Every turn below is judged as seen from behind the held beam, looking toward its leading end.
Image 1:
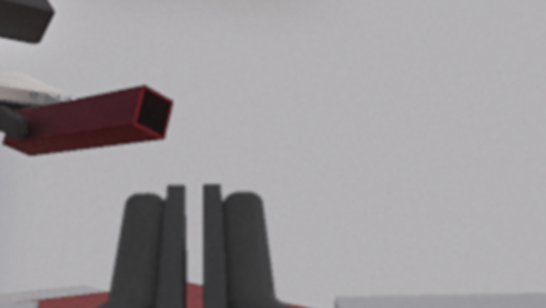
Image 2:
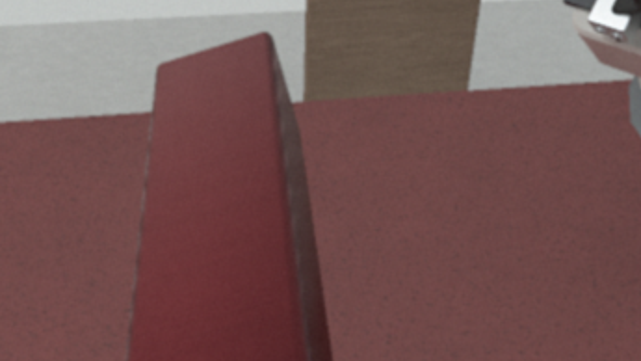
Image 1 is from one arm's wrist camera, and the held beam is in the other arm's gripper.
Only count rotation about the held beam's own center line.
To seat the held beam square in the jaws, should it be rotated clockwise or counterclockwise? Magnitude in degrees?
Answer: clockwise, 16.4°
